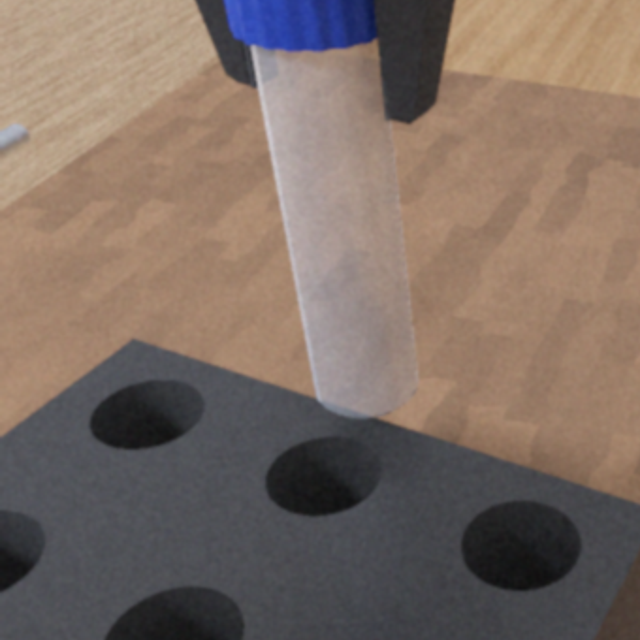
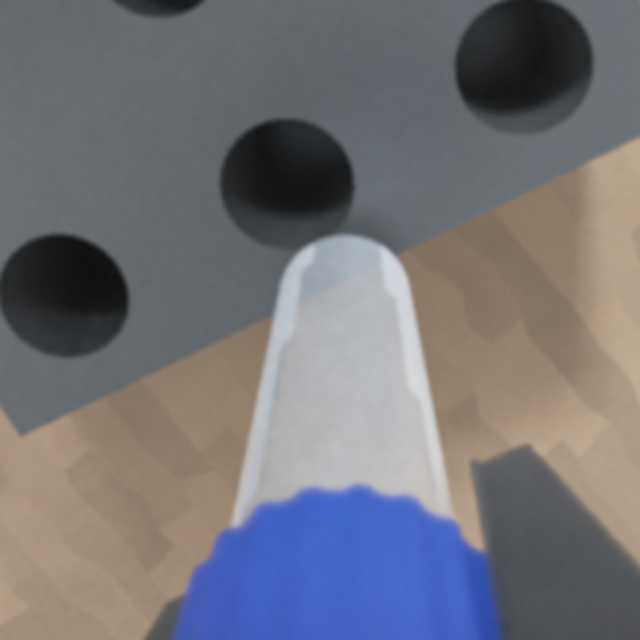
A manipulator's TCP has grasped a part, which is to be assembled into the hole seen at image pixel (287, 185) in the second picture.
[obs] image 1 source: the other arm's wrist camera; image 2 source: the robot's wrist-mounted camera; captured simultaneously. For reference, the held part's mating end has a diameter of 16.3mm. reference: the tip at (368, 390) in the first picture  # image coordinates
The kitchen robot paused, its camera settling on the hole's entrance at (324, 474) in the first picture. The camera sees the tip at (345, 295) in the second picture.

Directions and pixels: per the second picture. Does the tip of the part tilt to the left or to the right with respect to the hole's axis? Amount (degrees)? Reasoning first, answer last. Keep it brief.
Tip at (345, 295)
50 mm back along its center line: (343, 542)
If it were straight, that would be at (318, 542)
The difference has a component of 24.5 px to the right
At about 13.74 px/mm, that's 24.5 / 13.74 = 1.8 mm
Its back end leans asin(1.8 / 50) = 2° that way, so its tip points to the left
So: Left, 2°
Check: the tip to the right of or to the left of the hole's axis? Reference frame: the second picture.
Right
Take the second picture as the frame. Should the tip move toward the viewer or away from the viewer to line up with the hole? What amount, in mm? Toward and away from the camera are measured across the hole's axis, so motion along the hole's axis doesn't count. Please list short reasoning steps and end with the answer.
The second picture: tip at (345, 295), hole at (287, 185)
The first picture: tip at (368, 390), hole at (324, 474)
Let g be the gap along the axis, d the offset away from the second picture's camera, and s the offset to the right in the second picture
s ≈ 10.5 mm
In the second picture it looks 10.0 mm out along the axis: 0.26 g + 0.95 d - 0.17 s = 10.0
In the first picture it looks 12.3 mm out along the axis: 0.73 g + 0.1 d + 0.68 s = 12.3
Solving: g = 5.6 mm, d = 10.9 mm
So: Toward, 10.9 mm
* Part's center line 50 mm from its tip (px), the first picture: (324, 91)
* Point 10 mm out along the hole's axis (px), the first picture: (315, 426)
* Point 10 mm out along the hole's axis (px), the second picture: (278, 205)
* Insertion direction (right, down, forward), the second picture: [0.00, -0.22, 0.98]
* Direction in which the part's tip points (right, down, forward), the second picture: [-0.04, -0.22, 0.98]
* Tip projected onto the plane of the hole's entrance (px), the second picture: (346, 279)
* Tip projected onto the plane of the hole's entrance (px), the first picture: (371, 416)
